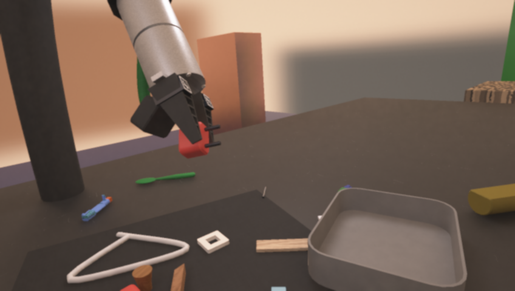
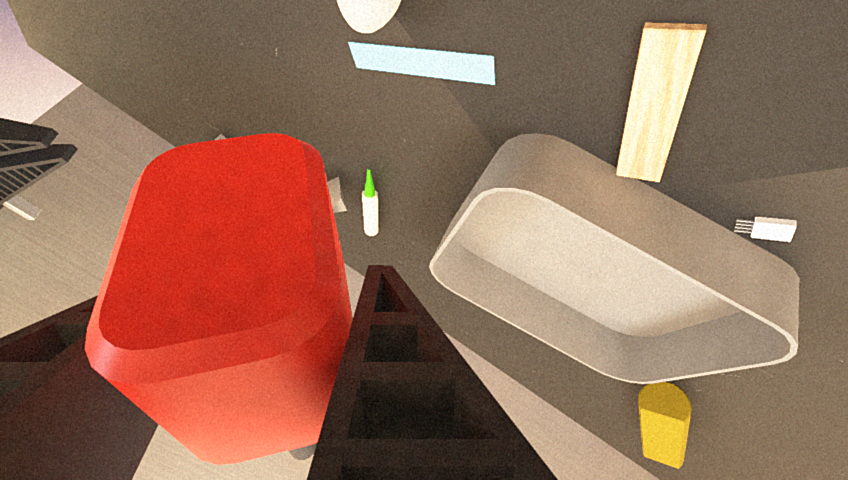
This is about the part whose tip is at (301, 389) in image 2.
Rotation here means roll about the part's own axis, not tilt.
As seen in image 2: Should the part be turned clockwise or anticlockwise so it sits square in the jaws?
clockwise
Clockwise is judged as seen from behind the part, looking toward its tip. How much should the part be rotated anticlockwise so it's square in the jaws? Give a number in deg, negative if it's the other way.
-14
